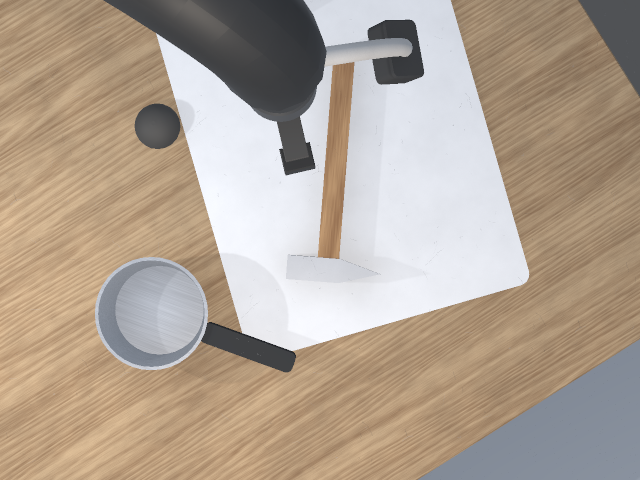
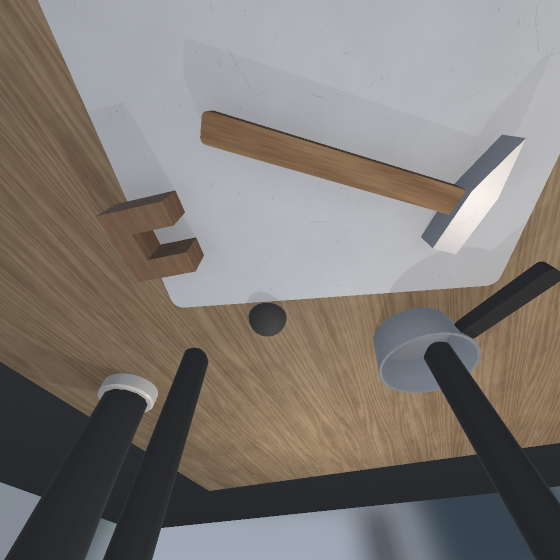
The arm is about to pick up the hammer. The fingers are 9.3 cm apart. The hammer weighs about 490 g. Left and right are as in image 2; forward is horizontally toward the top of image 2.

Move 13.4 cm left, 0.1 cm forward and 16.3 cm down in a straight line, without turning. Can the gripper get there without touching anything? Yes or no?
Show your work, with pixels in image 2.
Path of the gripper's tip: (314, 352) to (157, 213)
Height above the table: 17.7 cm to 1.4 cm
After 18.6 cm, a finger hits the U-shaped piece at (109, 218).
Answer: No
